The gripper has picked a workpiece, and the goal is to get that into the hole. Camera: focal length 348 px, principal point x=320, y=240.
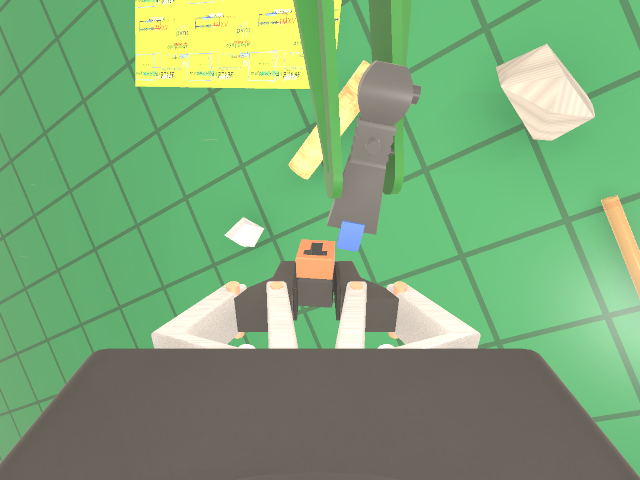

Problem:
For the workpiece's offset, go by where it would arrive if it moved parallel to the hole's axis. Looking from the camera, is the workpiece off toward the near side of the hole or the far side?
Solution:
Near side
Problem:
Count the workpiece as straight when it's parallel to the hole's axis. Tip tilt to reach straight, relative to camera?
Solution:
2° away from the camera.
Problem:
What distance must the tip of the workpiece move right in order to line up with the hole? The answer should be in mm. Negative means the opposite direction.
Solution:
-11
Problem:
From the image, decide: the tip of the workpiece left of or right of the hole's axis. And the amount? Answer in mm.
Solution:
11 mm right
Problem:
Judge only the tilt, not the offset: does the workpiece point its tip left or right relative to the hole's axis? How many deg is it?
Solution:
10° left
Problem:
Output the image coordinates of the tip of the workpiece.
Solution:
x=346, y=245
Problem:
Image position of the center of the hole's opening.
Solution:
x=316, y=248
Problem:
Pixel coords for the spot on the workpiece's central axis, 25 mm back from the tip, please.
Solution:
x=363, y=178
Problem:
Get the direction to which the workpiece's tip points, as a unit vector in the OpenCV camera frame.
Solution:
[-0.17, 0.86, 0.49]
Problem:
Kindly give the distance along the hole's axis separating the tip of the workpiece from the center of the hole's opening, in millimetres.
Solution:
5
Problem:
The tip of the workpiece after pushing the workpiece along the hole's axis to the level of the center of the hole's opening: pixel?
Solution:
x=346, y=257
